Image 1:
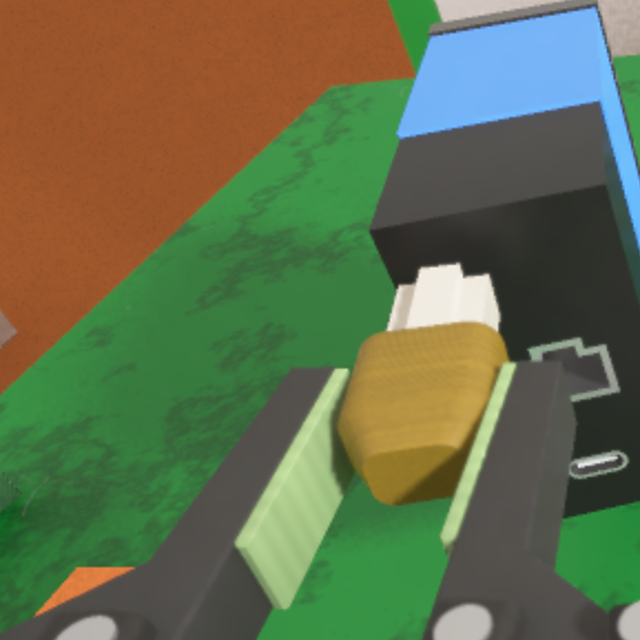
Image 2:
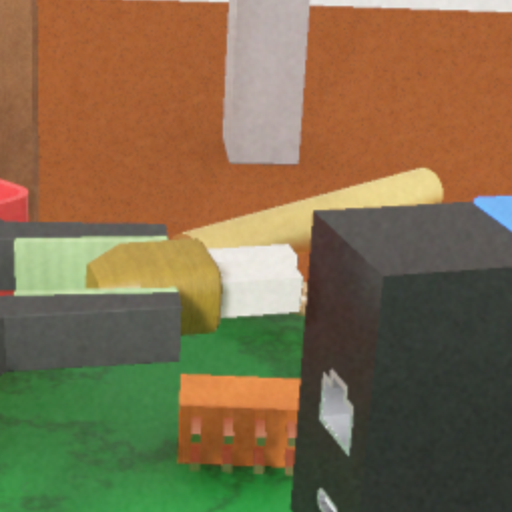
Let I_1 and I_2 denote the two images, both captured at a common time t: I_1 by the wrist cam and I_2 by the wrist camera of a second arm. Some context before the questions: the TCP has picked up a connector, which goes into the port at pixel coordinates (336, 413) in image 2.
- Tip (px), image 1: [450, 299]
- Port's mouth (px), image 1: [566, 378]
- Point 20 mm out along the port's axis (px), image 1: [566, 464]
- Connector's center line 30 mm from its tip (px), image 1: [424, 444]
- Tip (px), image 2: [291, 279]
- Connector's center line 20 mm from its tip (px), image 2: [179, 287]
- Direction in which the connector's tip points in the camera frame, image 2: [0.95, -0.09, 0.29]
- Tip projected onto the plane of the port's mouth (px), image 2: [325, 276]
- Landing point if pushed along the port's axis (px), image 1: [454, 275]

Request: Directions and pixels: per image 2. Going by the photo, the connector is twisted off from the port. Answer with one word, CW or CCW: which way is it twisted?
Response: CW

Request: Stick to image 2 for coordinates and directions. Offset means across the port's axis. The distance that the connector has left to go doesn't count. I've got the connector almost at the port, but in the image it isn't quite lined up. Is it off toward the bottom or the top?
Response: top

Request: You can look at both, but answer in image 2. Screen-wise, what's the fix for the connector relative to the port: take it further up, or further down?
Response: Take it further down on the screen.

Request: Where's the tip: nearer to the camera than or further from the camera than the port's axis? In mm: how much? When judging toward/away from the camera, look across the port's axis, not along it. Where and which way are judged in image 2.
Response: Nearer, 0.3 mm

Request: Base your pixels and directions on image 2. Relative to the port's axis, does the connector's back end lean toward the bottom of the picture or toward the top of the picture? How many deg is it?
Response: 0 degrees

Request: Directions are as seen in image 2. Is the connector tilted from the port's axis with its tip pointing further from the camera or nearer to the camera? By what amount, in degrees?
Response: 0 degrees
